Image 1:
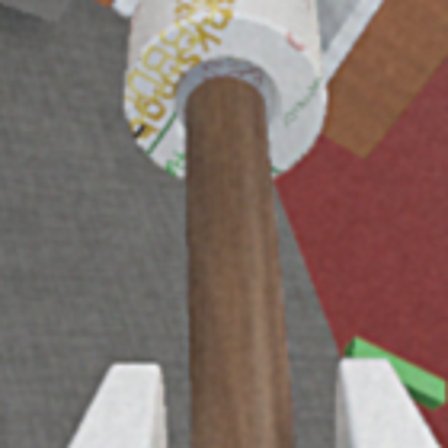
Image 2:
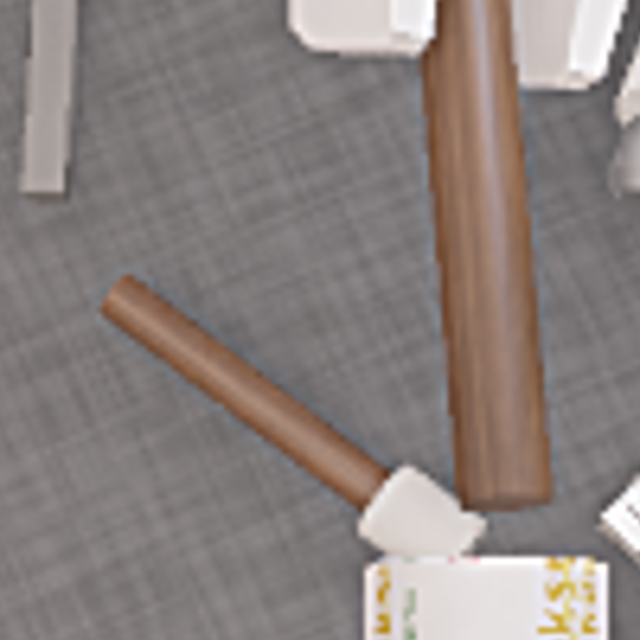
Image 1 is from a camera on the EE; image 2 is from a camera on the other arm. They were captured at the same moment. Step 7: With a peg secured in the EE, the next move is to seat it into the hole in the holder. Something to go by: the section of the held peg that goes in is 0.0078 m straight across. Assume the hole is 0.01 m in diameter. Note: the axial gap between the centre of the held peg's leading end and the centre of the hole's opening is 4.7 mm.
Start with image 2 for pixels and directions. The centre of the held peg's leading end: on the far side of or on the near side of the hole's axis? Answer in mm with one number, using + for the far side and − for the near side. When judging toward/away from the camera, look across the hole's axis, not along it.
-2
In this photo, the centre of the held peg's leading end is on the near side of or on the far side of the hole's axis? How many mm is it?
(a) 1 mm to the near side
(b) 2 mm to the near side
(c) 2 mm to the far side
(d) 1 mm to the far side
b
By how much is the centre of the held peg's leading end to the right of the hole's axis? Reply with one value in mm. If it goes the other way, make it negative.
2
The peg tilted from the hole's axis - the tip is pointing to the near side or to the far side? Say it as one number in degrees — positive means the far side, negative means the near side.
-4.3
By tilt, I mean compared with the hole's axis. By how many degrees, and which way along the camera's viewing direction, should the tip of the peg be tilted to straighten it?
4.3° away from the camera
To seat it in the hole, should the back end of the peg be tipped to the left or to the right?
right
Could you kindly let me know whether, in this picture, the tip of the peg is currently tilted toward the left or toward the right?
The tip is tilted toward the right.
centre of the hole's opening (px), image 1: [225, 107]
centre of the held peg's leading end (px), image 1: [225, 111]
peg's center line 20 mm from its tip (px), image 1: [233, 269]
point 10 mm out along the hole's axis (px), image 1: [226, 169]
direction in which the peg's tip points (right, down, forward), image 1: [-0.04, -0.82, 0.57]
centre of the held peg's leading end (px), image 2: [505, 504]
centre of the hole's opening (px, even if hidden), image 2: [487, 565]
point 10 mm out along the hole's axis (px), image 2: [487, 441]
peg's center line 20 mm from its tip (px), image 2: [484, 257]
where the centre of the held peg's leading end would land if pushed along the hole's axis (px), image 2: [505, 563]
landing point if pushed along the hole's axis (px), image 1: [224, 83]
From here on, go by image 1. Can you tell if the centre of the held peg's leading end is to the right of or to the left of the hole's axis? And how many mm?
0 mm
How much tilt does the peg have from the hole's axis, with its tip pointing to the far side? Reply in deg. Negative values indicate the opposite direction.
-6.3
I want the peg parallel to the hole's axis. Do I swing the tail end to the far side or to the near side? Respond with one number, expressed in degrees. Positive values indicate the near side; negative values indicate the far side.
6.3
